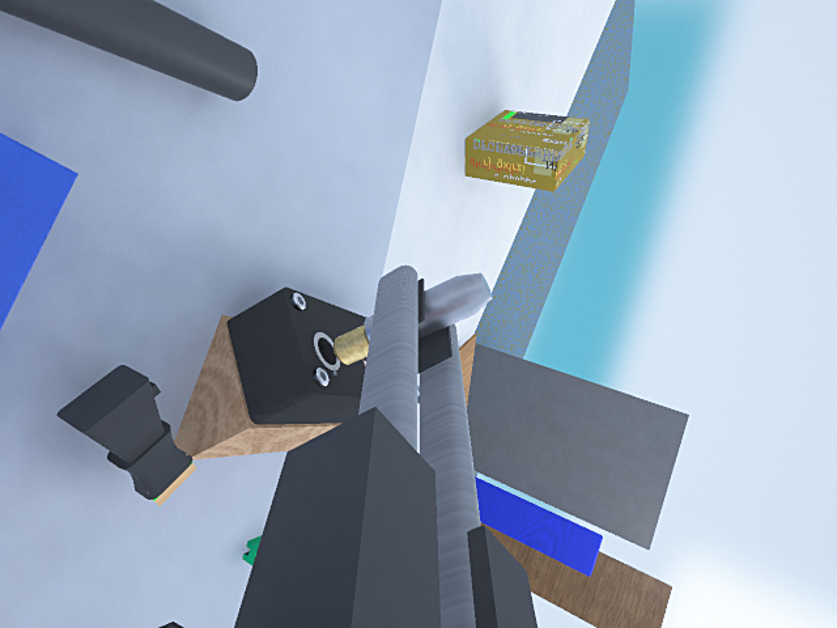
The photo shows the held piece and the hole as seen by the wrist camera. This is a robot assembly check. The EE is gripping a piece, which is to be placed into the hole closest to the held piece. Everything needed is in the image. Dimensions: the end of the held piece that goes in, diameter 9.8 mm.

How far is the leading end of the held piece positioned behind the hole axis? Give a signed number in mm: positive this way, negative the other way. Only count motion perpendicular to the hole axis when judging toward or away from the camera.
-5.4

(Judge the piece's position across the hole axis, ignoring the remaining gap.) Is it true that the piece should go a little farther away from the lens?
Yes

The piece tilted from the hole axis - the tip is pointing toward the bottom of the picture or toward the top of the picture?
up

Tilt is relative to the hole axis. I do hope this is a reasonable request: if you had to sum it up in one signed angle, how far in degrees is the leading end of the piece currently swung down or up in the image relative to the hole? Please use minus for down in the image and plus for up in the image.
+3°

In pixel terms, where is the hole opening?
[327, 351]

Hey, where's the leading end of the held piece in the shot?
[339, 352]

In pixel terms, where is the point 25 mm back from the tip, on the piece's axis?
[404, 322]

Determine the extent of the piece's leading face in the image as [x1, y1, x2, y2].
[333, 343, 345, 362]

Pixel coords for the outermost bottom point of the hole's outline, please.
[334, 364]

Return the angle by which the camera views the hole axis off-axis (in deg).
63

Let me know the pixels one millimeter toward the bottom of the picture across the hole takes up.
2.9

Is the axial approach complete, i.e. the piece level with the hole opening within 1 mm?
no

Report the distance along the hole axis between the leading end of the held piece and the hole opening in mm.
6.5 mm

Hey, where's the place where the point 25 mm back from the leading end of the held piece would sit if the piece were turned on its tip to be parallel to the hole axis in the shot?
[403, 319]

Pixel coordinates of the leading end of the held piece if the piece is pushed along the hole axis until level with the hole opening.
[323, 360]

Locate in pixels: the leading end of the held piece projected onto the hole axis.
[342, 343]

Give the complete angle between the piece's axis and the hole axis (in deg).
3
